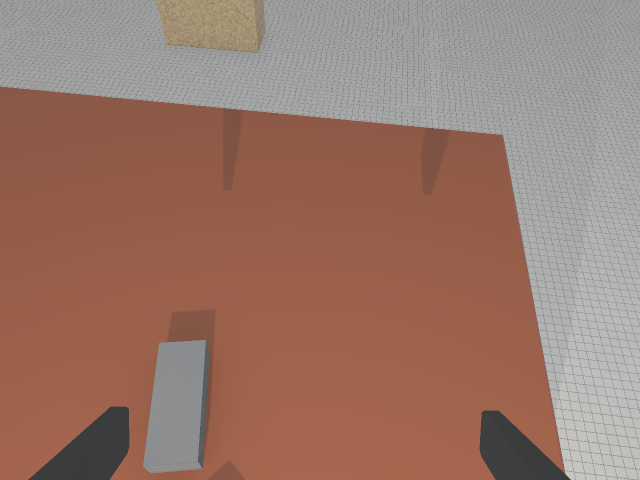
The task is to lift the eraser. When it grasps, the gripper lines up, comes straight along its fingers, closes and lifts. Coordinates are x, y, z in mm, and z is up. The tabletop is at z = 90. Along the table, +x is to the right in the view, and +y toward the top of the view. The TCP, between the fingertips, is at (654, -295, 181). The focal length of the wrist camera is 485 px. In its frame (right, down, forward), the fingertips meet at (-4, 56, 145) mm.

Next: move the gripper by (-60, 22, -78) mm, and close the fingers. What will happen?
It's held firmly, and lifts cleanly.
